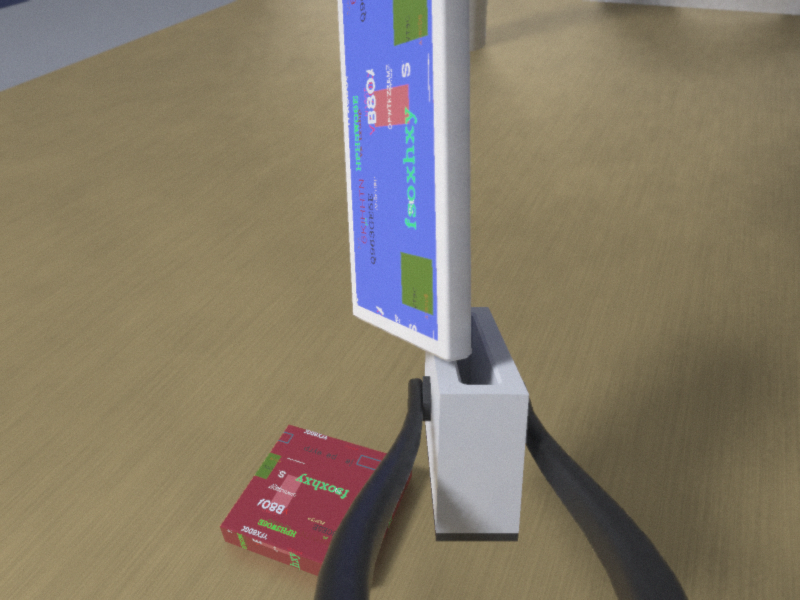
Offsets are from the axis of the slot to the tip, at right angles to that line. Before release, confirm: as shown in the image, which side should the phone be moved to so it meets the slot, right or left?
Right
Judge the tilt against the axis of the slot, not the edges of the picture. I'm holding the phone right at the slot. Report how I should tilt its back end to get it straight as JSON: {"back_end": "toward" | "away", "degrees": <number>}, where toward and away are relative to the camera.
{"back_end": "toward", "degrees": 4}
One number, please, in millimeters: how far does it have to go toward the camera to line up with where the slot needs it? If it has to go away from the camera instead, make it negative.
-1.5 mm
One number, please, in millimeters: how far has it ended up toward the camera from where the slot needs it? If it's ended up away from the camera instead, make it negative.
+1.5 mm
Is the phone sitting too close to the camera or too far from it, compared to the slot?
Too close
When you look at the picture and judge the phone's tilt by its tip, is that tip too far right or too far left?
The tip is too far right.
